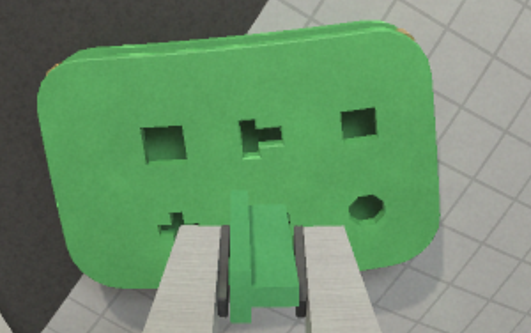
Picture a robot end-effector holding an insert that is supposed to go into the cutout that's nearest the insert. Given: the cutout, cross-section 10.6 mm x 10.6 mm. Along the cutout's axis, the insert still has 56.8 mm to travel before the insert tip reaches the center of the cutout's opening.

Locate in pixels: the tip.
(258, 213)

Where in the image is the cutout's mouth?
(261, 138)

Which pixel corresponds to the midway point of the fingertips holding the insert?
(262, 235)

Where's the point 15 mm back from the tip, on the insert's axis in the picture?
(261, 257)

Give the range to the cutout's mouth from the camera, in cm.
16.9 cm

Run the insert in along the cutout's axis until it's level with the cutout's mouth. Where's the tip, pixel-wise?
(260, 113)

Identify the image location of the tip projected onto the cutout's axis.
(260, 247)

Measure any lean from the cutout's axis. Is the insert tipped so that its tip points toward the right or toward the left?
Its tip points toward the left.

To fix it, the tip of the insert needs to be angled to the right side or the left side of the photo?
It needs to be angled to the right side.

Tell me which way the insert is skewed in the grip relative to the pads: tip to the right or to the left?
left

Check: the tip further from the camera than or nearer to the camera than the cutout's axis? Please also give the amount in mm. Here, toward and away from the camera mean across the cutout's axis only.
7.1 mm nearer
